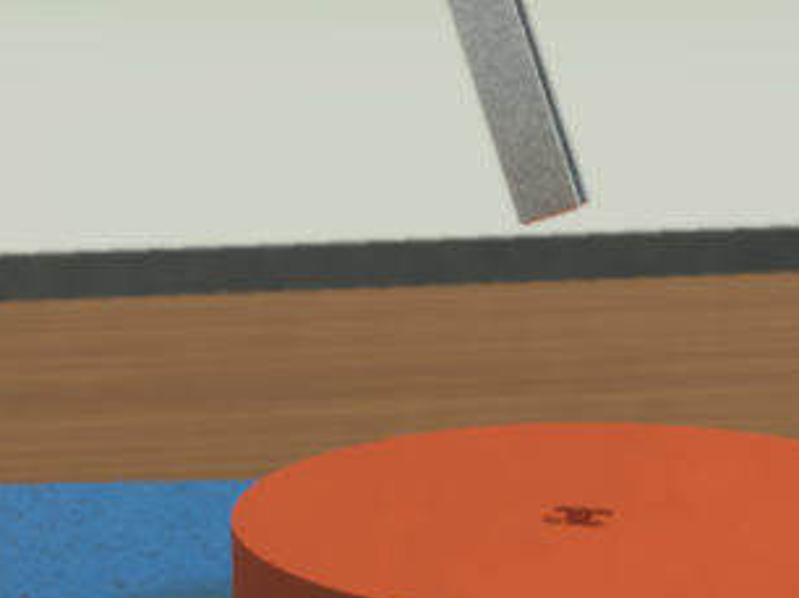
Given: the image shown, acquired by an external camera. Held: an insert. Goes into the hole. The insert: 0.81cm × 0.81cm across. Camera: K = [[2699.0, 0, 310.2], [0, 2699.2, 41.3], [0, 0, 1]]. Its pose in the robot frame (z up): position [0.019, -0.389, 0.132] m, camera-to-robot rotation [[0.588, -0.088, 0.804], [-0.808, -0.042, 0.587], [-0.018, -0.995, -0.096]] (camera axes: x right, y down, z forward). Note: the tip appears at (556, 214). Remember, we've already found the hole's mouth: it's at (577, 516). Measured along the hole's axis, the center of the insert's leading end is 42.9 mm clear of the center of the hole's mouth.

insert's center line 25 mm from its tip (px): (496, 32)
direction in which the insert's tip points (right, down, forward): [0.31, 0.95, -0.04]
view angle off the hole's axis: 75°
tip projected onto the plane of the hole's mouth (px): (559, 533)
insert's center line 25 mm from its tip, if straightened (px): (554, 24)
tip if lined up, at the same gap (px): (574, 203)
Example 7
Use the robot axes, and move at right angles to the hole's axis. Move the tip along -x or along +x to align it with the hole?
+x
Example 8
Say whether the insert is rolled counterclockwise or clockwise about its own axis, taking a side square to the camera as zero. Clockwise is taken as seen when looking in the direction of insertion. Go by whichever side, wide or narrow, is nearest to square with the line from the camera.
clockwise
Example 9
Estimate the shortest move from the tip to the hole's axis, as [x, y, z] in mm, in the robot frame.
[8.7, 2.3, 0.0]
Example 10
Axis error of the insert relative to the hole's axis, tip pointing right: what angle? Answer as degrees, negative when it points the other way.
18
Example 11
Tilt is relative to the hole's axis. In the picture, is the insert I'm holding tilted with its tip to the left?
No
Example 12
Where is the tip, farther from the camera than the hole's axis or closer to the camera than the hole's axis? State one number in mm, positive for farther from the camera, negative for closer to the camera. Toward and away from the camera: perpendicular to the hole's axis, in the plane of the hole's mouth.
-8.7
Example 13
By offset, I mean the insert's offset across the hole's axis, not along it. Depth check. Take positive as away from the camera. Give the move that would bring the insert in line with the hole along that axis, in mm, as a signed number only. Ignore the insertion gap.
+8.7
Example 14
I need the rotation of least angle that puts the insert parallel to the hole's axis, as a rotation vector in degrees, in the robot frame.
[18, 4, 0]
